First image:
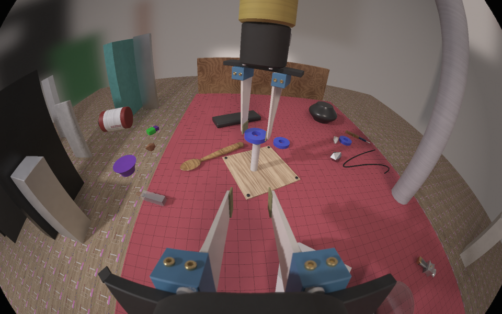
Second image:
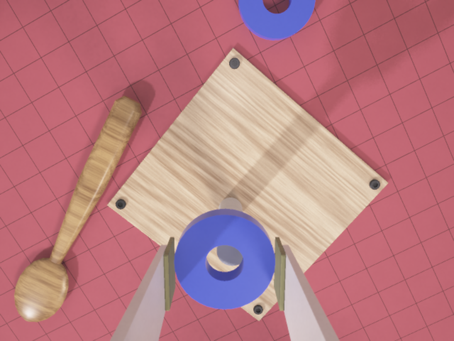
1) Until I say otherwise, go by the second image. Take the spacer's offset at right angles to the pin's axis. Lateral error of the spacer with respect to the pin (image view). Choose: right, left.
Left
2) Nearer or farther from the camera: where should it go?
farther
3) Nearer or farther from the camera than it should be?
nearer
